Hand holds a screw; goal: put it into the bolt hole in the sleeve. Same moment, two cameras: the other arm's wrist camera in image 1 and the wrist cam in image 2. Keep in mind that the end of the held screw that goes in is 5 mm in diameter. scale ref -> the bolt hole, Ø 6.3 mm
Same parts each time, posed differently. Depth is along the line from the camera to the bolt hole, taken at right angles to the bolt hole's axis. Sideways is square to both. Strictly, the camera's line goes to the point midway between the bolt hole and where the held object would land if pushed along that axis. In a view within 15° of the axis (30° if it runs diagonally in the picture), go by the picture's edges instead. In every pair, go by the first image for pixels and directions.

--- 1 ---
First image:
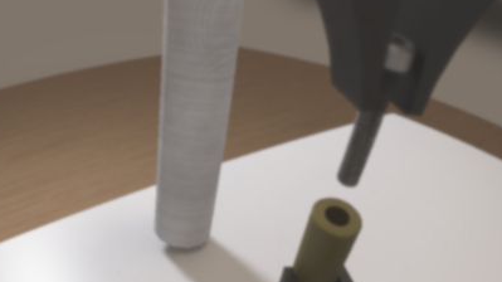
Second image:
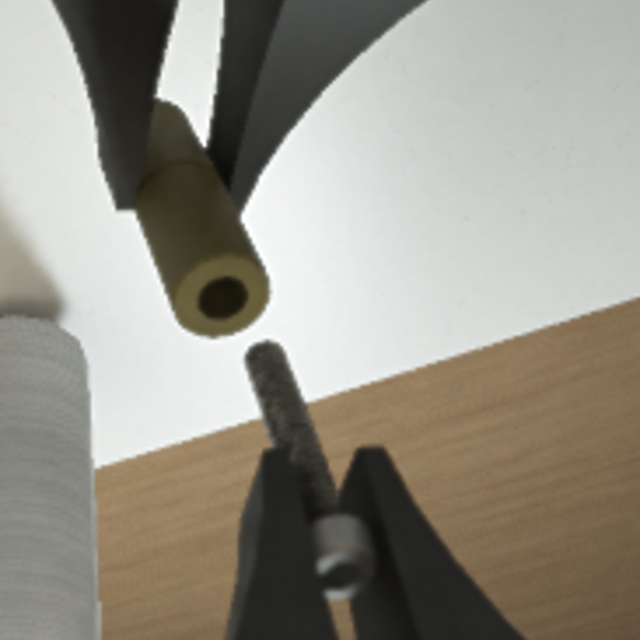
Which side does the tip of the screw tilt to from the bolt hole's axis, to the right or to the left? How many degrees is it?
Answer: 1.5° left
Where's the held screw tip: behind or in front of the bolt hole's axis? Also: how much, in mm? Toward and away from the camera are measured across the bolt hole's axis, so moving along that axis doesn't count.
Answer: 1.6 mm in front
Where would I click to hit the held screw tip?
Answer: [347, 180]
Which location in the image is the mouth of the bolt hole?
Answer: [337, 215]
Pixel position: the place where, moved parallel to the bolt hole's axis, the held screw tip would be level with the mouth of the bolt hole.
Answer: [332, 219]

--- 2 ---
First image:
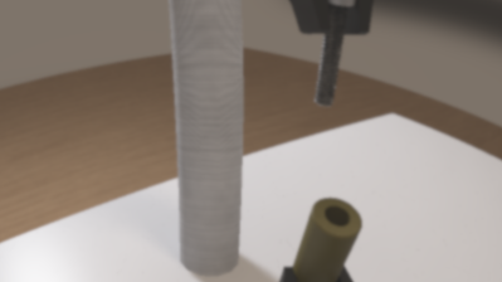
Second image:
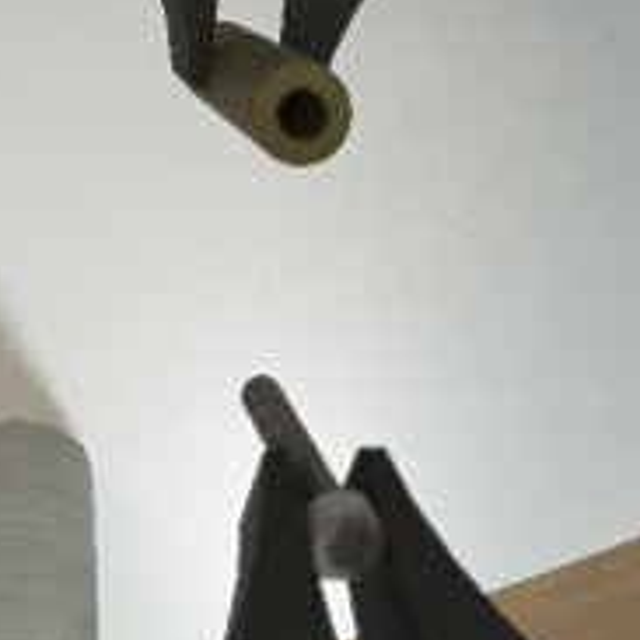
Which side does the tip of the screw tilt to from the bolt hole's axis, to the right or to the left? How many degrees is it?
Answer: 2.2° right
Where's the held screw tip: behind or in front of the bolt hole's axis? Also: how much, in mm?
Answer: 27.9 mm behind
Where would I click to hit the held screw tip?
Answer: [323, 102]
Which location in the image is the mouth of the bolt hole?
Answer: [337, 215]
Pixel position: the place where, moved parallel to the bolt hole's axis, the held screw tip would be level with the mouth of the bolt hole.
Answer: [316, 134]

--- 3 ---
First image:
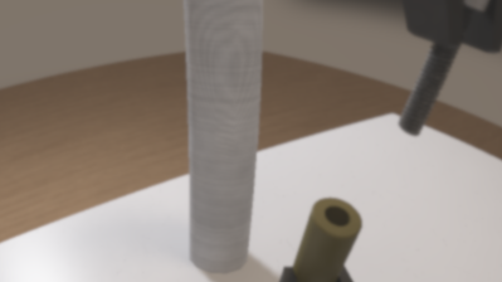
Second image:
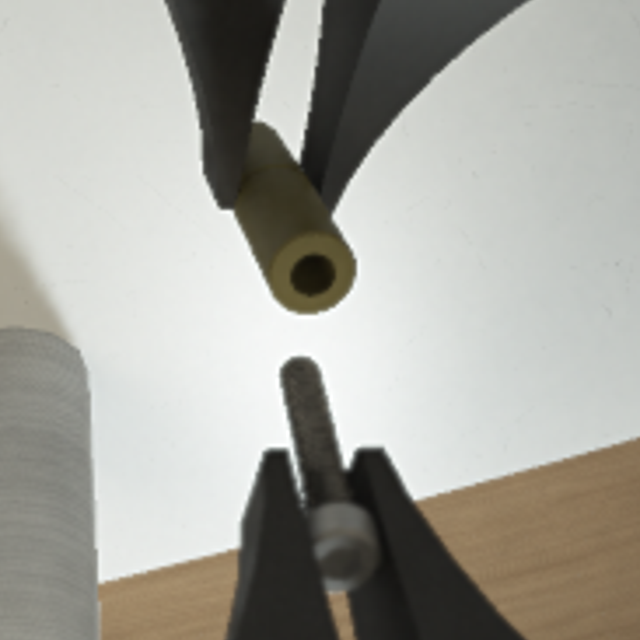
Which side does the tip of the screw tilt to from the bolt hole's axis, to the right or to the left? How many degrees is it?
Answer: 4.7° left
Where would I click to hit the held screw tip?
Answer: [408, 128]
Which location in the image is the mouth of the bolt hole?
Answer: [337, 215]
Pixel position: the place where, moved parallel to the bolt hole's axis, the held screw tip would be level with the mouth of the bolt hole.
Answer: [371, 217]

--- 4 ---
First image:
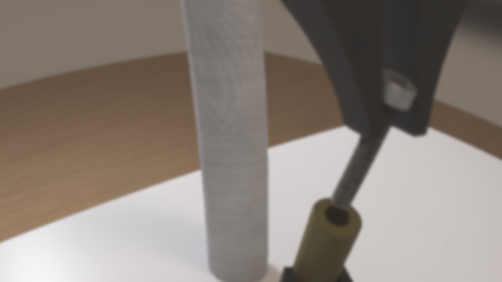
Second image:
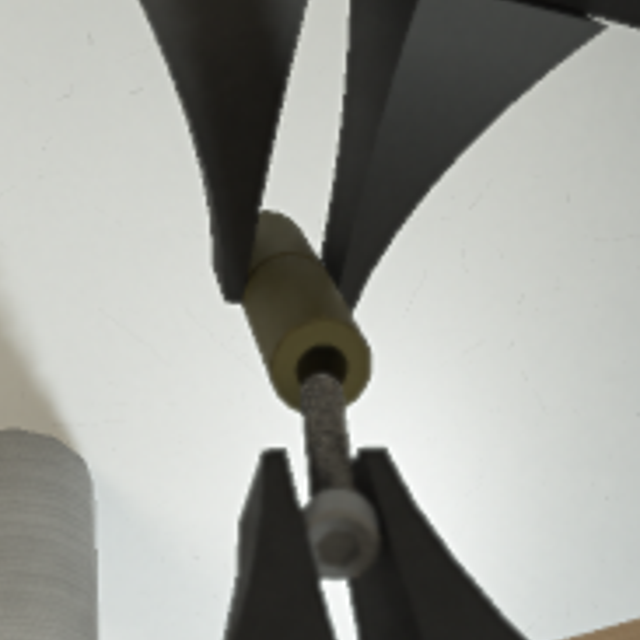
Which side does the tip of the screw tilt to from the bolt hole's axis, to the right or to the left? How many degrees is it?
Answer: 6.2° left
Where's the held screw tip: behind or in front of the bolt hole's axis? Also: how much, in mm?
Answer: 1.6 mm behind
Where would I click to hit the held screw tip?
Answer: [340, 201]
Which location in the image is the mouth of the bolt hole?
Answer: [337, 215]
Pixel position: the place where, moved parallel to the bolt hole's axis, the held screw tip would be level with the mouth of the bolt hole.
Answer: [337, 210]

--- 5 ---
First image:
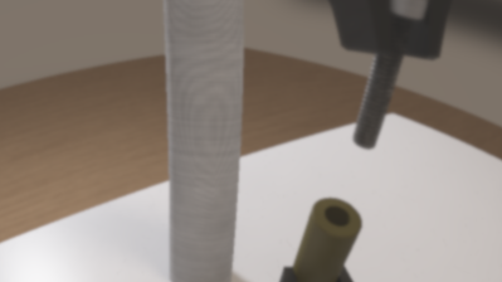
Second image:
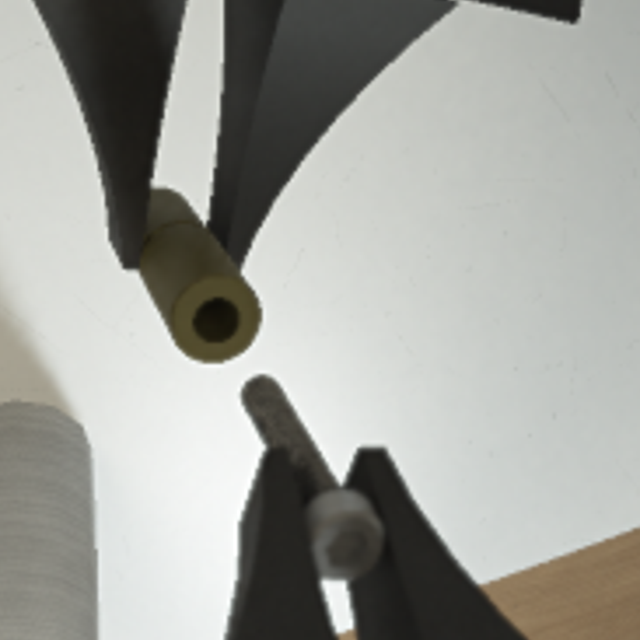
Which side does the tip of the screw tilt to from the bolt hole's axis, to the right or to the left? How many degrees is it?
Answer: 0.0°
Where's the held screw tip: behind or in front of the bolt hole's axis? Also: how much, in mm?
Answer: 0.0 mm
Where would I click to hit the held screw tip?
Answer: [363, 142]
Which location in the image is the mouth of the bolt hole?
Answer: [337, 215]
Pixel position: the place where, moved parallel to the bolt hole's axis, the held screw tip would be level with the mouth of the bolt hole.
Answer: [337, 215]
